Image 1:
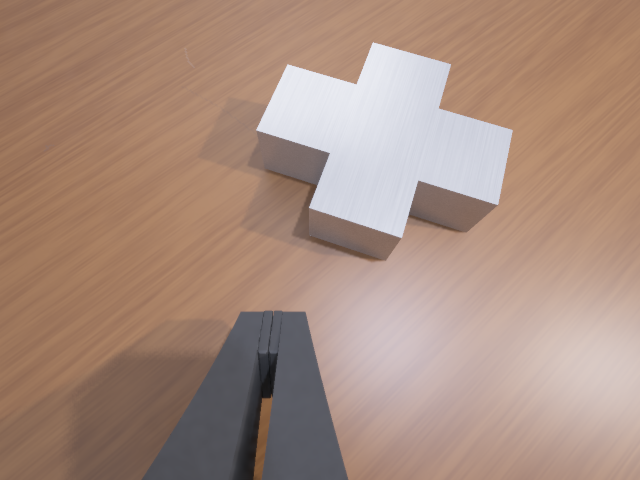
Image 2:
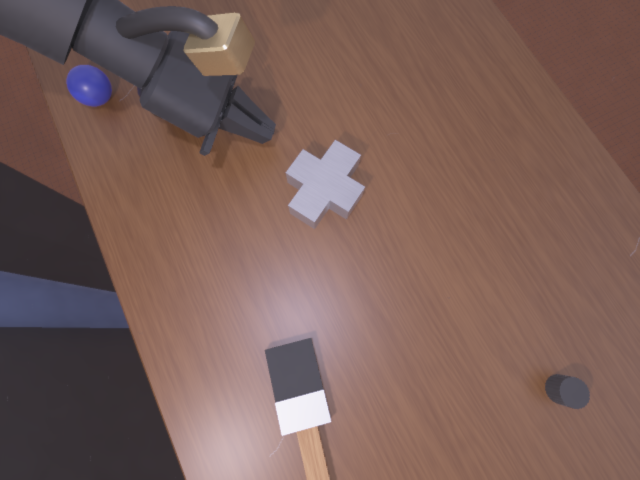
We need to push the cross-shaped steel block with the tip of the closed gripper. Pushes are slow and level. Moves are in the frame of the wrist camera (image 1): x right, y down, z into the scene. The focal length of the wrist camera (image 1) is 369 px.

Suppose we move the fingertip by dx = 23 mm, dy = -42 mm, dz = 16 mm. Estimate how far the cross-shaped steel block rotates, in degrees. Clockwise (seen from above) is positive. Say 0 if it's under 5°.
0

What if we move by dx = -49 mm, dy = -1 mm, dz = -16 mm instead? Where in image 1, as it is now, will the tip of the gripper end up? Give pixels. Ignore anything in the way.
(67, 344)
